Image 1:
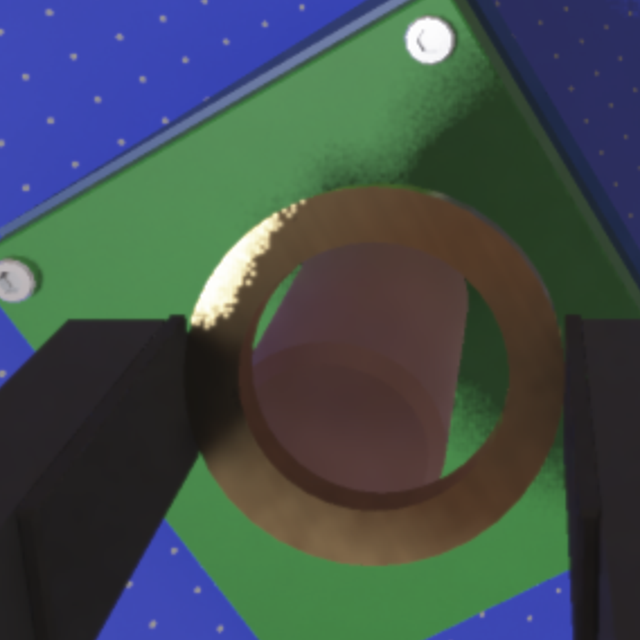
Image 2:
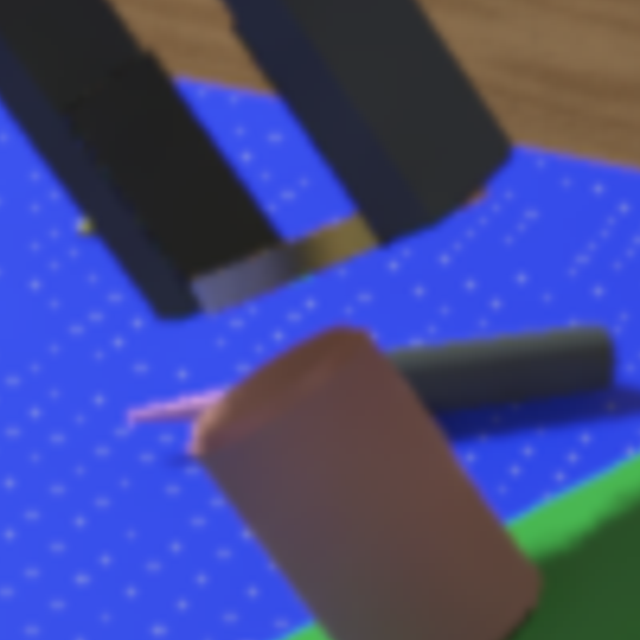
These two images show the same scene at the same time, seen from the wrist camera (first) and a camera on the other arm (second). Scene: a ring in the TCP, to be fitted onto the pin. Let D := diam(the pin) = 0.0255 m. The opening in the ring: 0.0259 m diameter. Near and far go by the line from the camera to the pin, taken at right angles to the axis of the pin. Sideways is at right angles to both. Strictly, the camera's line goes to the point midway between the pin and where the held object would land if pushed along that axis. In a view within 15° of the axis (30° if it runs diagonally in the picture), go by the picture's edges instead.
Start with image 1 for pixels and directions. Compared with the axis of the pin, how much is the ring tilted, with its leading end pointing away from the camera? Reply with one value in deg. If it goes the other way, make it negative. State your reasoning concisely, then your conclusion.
Leading end at (381, 364)
10 mm back along its center line: (364, 393)
If it were straight, that would be at (365, 418)
The difference has a component of 22.1 px towards the camera
At about 9.86 px/mm, that's 22.1 / 9.86 = 2.2 mm
Its rear end leans asin(2.2 / 10) = 13° that way, so its leading end points away from the camera
=> 13
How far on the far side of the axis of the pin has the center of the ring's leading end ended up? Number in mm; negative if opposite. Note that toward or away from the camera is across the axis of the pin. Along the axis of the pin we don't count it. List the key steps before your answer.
Image 1: leading end at (381, 364), pin at (329, 454)
Image 2: leading end at (351, 256), pin at (270, 377)
Let g be the gap along the axis, d the offset away from image 1's camera, and s the offset to the right in image 1
s ≈ 2.3 mm
In image 1 it looks -9.5 mm out along the axis: 0.57 g + 0.82 d - 0.01 s = -9.5
In image 2 it looks 6.5 mm out along the axis: 0.98 g - 0.05 d - 0.19 s = 6.5
Solving: g = 6.3 mm, d = -15.9 mm
=> -15.9
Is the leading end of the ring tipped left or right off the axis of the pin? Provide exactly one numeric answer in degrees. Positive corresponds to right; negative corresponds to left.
5
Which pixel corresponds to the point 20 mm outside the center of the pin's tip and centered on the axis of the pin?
(284, 583)
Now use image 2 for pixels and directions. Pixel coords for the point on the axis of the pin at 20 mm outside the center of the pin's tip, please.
(171, 240)
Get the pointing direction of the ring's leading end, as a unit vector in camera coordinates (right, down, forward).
[0.38, 0.92, 0.12]
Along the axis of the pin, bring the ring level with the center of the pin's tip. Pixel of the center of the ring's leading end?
(380, 298)
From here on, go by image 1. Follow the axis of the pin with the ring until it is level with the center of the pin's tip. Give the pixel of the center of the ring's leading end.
(390, 335)
